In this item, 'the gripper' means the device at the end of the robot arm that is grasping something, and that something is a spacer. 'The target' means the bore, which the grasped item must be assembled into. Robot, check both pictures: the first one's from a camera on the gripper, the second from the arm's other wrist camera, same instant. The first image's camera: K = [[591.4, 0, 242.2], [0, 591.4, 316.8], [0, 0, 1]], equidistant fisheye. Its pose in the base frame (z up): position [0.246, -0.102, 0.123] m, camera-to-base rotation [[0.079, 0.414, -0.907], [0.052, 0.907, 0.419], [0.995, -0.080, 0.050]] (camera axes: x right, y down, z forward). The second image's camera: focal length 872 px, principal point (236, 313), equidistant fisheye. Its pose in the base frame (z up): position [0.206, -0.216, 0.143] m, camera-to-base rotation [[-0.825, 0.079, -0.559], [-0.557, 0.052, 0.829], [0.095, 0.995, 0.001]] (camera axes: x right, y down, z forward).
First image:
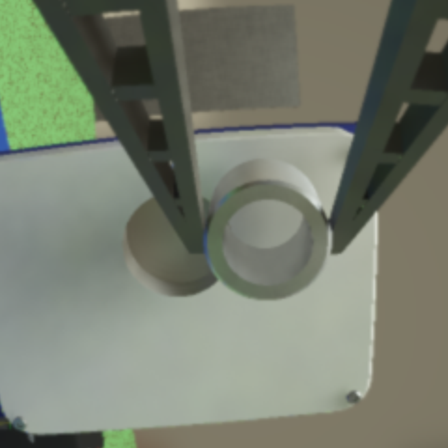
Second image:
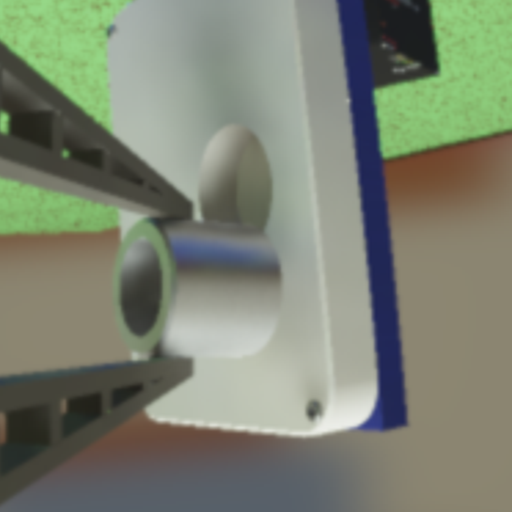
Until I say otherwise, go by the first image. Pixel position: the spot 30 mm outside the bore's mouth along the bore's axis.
(174, 287)
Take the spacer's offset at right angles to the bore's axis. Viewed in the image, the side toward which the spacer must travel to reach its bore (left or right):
Left
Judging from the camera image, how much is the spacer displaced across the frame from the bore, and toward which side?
23.5 mm toward the right
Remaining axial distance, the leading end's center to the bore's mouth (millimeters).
5.7 mm
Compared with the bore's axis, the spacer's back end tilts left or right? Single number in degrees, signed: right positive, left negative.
-5
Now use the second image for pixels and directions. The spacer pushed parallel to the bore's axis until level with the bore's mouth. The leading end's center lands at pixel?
(266, 288)
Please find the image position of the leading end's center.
(244, 289)
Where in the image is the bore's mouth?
(233, 190)
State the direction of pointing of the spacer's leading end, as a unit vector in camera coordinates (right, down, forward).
[0.84, 0.01, 0.54]
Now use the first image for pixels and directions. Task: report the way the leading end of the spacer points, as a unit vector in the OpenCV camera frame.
[0.01, -0.44, 0.90]
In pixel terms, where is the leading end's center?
(264, 212)
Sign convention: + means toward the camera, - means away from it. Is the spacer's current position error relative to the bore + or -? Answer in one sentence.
The error is +.
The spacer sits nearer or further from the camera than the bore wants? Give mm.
Nearer, 7.0 mm.
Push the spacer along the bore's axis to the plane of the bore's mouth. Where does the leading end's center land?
(262, 206)
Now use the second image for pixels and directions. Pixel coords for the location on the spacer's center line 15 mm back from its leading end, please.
(182, 288)
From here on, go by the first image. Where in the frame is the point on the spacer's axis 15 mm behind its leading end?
(266, 230)
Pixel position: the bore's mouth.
(177, 245)
